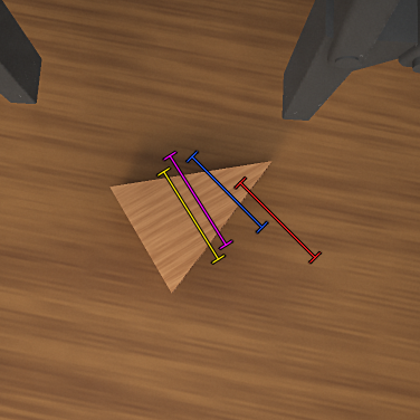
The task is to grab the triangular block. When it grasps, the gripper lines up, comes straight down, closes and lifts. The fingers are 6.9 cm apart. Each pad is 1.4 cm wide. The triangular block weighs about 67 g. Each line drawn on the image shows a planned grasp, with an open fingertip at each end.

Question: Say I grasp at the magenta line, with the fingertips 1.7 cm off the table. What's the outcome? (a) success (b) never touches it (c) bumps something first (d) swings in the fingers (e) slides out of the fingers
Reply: a
